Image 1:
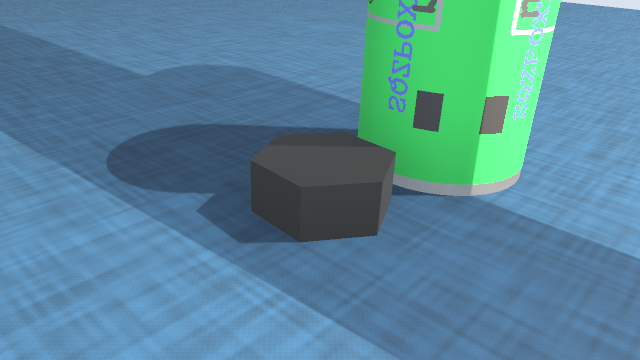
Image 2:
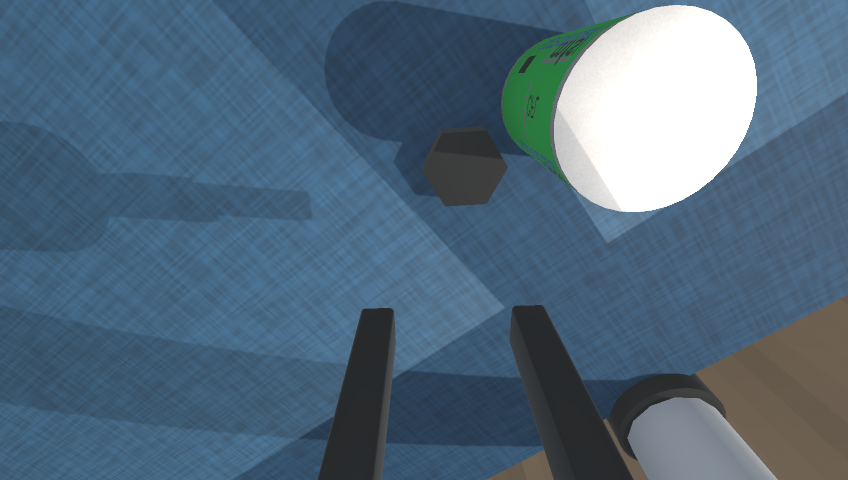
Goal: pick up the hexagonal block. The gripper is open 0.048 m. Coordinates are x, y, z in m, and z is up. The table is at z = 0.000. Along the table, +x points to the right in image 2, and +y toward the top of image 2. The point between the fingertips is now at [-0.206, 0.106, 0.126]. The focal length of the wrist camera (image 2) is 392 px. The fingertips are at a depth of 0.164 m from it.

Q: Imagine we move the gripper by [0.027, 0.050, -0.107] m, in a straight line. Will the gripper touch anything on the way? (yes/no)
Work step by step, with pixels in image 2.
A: Path of the gripper's tip: [452, 325] to [485, 155]
Height above the table: 0.126 m to 0.019 m
After 0.094 m, a finger hits the can at [567, 182].
Answer: yes

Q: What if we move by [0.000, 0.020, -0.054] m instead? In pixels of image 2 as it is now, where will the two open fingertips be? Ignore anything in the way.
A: [400, 234] and [492, 232]

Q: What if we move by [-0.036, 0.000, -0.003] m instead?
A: [311, 322] and [424, 320]

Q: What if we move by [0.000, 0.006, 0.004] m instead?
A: [394, 319] and [513, 317]

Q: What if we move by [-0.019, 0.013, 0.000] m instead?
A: [348, 299] and [466, 297]

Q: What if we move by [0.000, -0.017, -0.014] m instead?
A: [398, 340] and [501, 338]

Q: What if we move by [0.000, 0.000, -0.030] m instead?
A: [399, 290] and [497, 288]

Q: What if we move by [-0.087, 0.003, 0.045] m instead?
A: [103, 405] and [258, 402]

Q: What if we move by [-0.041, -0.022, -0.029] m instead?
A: [320, 329] and [414, 327]
